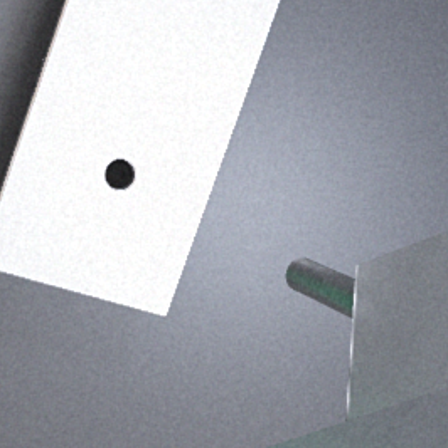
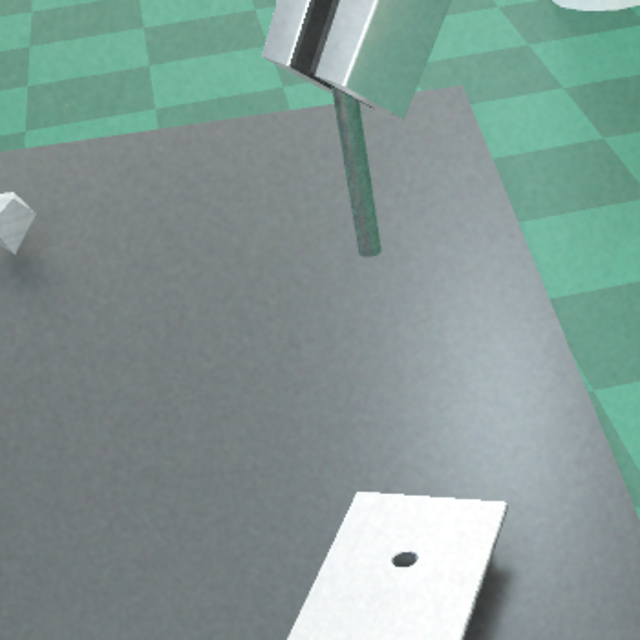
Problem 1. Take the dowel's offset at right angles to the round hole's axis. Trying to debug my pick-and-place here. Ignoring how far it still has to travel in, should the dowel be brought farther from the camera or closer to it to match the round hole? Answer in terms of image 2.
Closer
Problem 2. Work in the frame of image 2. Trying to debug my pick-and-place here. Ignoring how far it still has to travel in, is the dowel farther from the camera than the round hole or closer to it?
Farther
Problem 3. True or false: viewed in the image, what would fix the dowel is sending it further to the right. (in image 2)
False
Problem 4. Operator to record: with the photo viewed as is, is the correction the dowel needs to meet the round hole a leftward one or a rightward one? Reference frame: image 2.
Leftward
